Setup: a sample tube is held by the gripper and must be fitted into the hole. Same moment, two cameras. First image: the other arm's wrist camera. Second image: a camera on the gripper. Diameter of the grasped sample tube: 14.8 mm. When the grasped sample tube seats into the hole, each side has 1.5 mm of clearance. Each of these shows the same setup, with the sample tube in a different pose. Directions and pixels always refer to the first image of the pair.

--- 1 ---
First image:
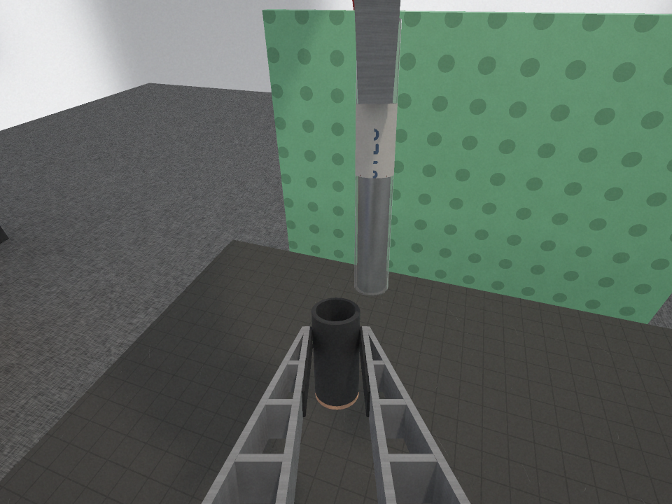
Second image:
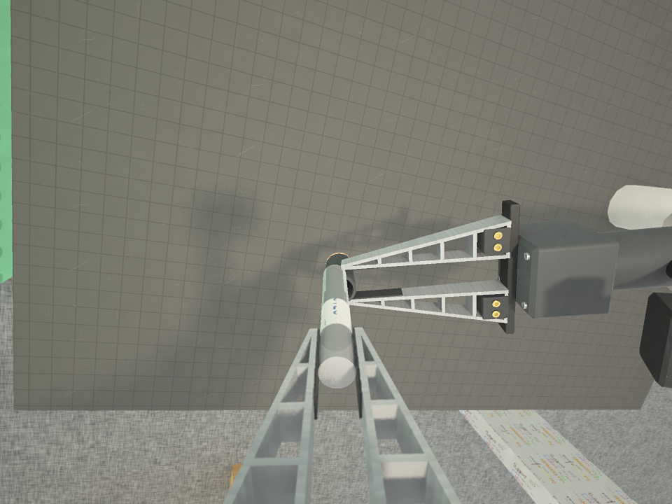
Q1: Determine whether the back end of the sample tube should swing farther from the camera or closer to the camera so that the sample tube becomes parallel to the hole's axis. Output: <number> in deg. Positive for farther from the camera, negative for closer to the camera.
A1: 0
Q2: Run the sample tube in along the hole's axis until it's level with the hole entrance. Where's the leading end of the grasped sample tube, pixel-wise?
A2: (370, 306)
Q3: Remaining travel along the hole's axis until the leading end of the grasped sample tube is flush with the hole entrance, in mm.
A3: 9 mm

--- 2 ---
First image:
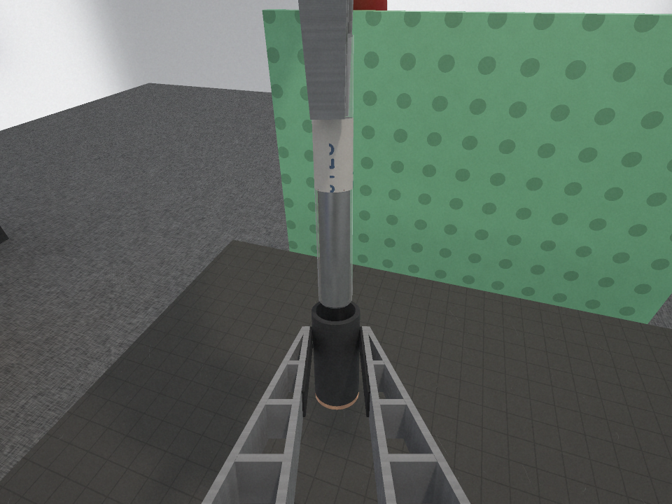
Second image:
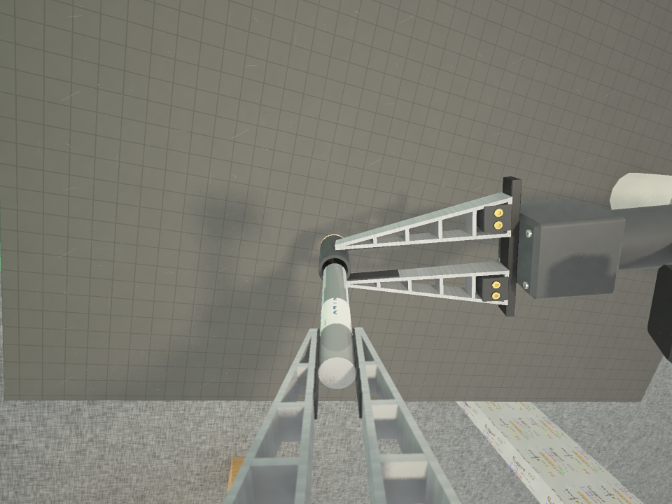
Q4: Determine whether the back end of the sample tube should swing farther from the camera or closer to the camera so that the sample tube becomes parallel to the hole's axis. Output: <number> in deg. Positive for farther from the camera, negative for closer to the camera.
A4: 0
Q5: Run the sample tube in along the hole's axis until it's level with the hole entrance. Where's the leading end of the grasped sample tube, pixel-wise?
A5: (335, 309)
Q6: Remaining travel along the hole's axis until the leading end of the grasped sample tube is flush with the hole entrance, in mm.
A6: 5 mm

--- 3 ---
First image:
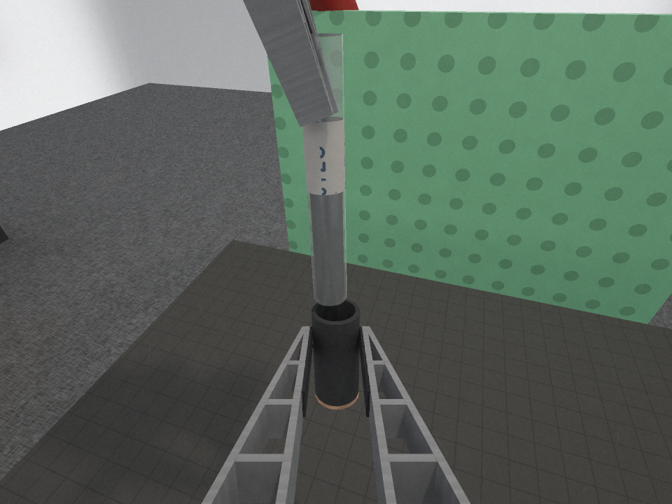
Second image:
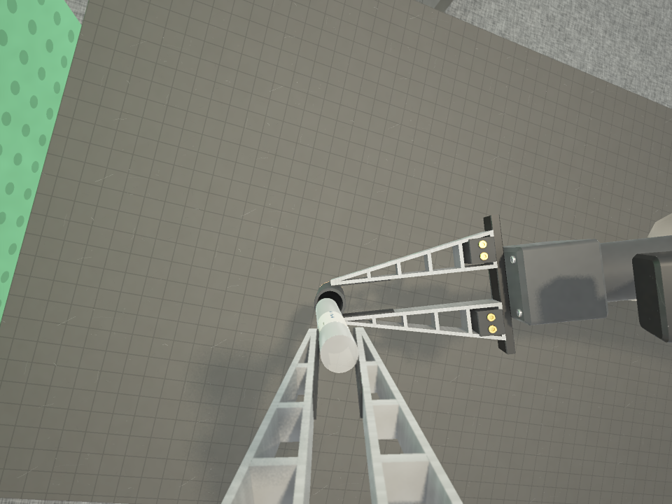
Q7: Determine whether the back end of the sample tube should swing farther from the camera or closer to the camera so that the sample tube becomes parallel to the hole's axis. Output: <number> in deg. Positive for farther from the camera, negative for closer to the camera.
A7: +4
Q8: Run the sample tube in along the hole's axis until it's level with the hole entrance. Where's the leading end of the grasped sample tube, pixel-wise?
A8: (330, 307)
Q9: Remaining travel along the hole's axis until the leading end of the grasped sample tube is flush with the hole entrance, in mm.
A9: 5 mm
